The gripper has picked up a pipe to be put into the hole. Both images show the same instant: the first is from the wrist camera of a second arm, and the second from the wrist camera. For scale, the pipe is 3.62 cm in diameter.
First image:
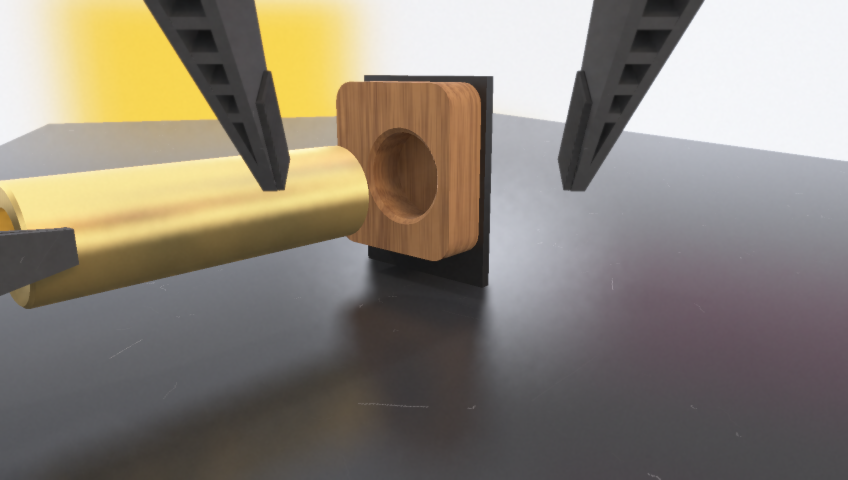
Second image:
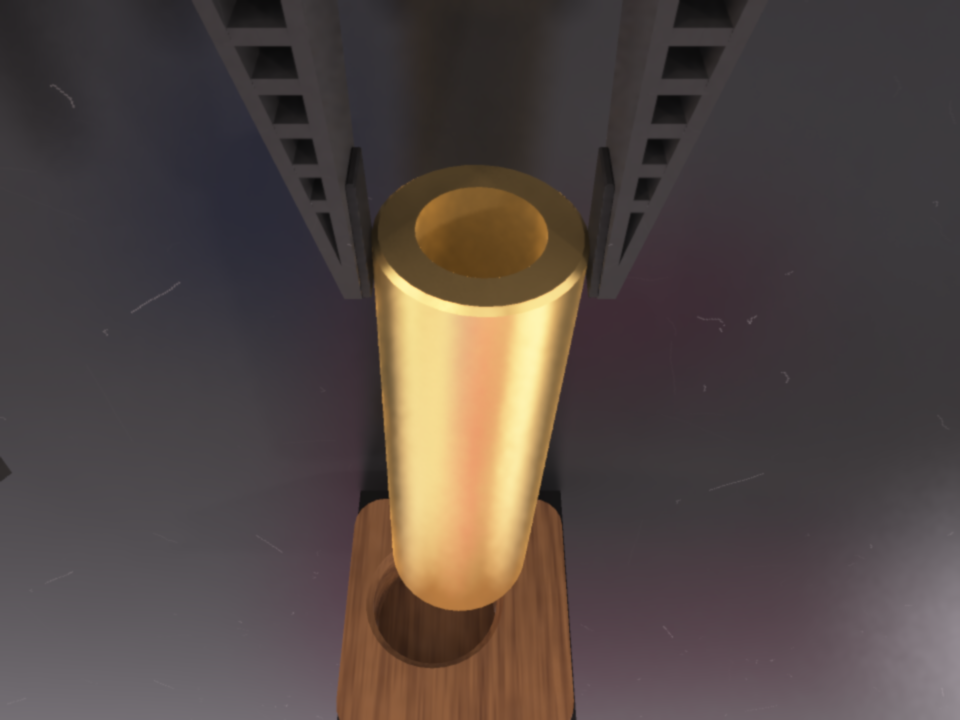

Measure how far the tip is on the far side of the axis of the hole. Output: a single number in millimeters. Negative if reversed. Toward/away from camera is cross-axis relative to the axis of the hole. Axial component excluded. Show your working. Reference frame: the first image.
The first image: tip at (338, 191), hole at (400, 176)
The second image: tip at (459, 546), hole at (434, 598)
Let g be the gap along the axis, d the offset away from the first image's camera, and s the offset downward in the first image
s ≈ 1.4 mm
In the first image it looks 25.4 mm out along the axis: 0.69 g + 0.72 d = 25.4
In the second image it looks 8.2 mm across the axis (right is positive): 1.0 d - 0.1 s = 8.2
Solving: g = 28.1 mm, d = 8.3 mm
Answer: 8.3
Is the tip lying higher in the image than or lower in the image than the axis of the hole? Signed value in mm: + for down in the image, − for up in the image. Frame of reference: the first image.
1.4
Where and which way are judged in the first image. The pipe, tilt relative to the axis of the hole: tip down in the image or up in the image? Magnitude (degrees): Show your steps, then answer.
Tip at (338, 191)
50 mm back along its center line: (225, 210)
If it were straight, that would be at (229, 211)
The difference has a component of 1.6 px up in the image
At about 2.92 px/mm, that's 1.6 / 2.92 = 0.5 mm
Its rear end leans asin(0.5 / 50) = 1° that way, so its tip points down in the image
Answer: 1° down
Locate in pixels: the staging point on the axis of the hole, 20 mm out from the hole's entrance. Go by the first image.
(366, 182)
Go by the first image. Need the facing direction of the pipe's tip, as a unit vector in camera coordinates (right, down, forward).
[0.70, -0.18, 0.69]
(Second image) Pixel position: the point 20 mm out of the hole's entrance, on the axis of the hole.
(431, 570)
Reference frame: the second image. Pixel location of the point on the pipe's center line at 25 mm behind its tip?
(462, 501)
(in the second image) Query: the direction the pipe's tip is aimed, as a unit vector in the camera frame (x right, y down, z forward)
[-0.05, 0.62, 0.78]
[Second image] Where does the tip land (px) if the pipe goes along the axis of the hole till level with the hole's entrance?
(461, 588)
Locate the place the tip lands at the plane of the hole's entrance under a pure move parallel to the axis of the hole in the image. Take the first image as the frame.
(387, 182)
